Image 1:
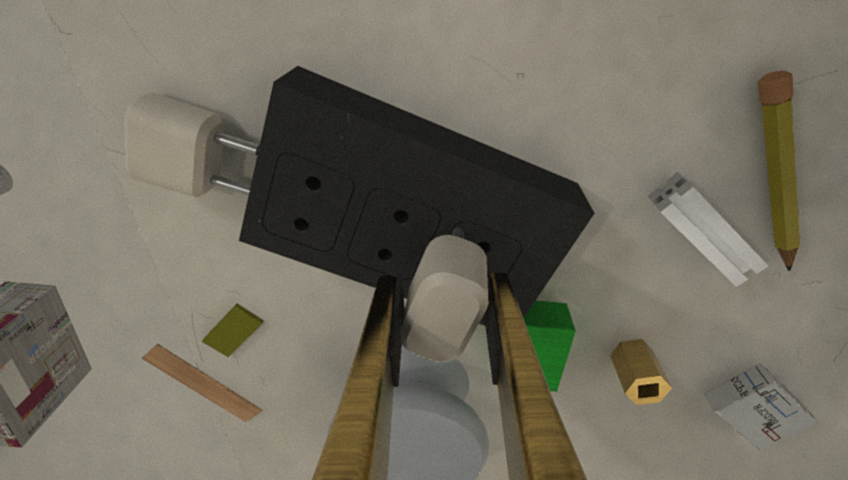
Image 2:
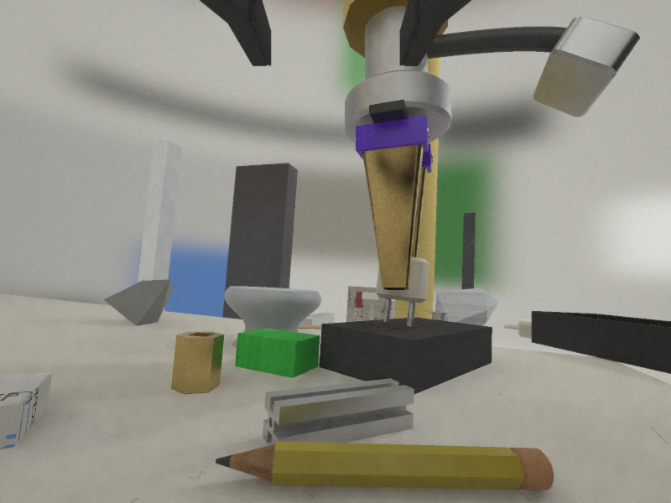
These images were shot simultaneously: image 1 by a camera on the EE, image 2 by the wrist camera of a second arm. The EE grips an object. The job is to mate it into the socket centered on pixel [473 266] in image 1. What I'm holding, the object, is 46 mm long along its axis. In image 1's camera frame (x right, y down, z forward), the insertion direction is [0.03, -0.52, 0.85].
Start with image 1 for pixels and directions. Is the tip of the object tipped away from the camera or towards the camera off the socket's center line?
Away
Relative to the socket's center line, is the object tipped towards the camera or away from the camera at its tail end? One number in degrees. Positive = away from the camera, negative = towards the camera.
-3
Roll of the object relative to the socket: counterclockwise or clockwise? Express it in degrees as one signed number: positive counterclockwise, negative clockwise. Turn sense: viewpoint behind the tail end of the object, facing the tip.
2
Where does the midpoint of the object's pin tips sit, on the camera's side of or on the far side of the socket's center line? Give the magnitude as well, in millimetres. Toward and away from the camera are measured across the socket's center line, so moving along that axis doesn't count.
Camera's side, 8 mm
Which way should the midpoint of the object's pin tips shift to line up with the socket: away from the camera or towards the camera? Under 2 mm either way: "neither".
Away
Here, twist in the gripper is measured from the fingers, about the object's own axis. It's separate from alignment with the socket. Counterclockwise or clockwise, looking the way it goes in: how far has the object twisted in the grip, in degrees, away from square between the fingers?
clockwise, 23 degrees
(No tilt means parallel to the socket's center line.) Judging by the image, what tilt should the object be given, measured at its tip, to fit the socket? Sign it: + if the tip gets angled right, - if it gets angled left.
-2°
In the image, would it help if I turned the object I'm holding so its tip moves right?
No
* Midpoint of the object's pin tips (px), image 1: (449, 251)
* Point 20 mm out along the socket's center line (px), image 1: (475, 297)
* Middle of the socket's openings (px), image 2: (383, 326)
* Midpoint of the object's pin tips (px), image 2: (397, 324)
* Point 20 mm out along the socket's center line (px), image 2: (384, 296)
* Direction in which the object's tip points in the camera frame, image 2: [-0.13, 0.99, -0.11]
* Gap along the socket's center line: 1 mm
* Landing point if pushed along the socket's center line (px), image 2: (397, 326)
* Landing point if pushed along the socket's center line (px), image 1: (449, 250)
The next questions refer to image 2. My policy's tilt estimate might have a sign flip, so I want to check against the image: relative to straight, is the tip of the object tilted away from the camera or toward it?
The tip is tilted toward the camera.
